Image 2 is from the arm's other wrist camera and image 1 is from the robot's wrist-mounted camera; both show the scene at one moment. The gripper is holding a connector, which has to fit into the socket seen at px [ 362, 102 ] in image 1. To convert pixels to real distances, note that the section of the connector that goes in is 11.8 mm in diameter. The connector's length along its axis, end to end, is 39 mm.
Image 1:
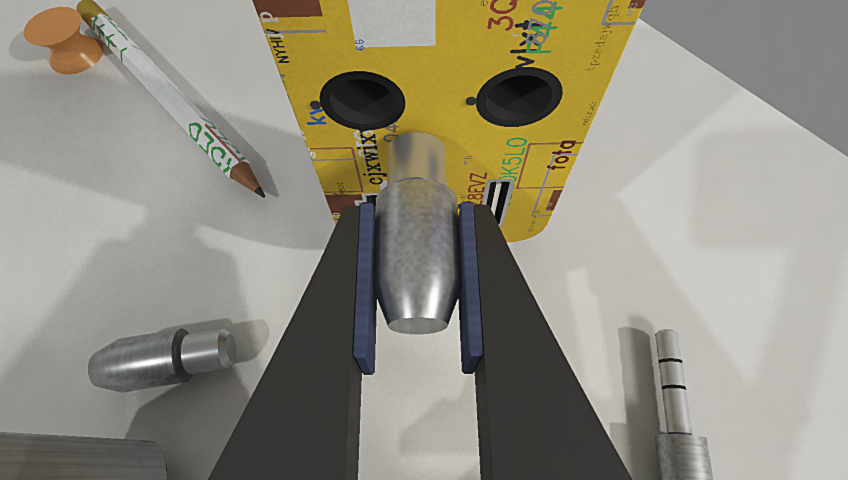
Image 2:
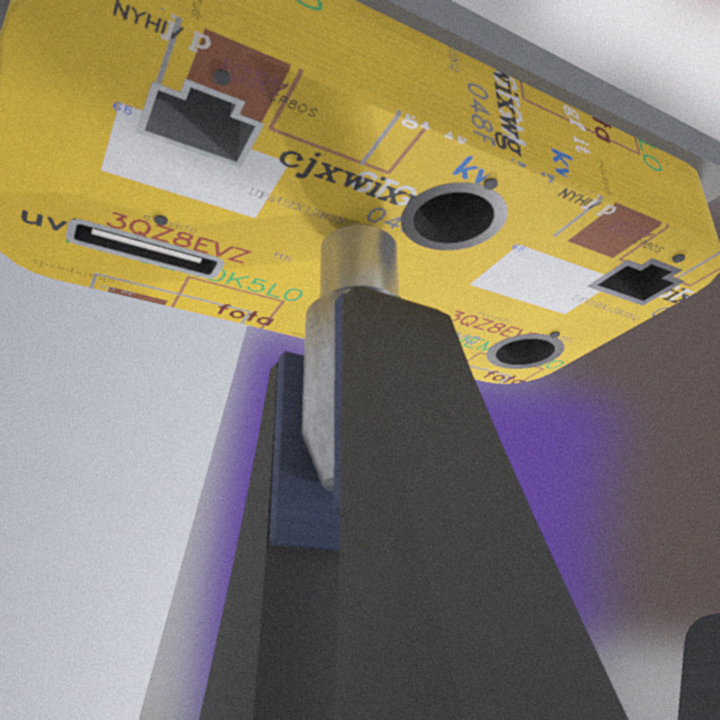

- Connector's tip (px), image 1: (416, 143)
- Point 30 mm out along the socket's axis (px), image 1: (355, 246)
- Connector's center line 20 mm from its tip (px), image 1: (417, 229)
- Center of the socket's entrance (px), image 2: (453, 218)
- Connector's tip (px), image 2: (358, 239)
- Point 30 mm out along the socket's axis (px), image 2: (470, 400)
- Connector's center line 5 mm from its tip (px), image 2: (359, 266)
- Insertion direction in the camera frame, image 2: [-0.01, -0.89, 0.45]
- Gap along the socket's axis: 1.3 mm
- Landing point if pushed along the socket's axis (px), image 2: (358, 233)
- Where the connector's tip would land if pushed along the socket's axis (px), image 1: (416, 138)
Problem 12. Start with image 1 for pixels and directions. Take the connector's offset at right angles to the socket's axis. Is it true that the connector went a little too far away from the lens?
Yes
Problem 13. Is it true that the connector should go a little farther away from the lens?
No
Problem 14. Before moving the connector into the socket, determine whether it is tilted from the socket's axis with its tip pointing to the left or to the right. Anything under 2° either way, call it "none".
none
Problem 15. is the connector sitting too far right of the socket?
yes
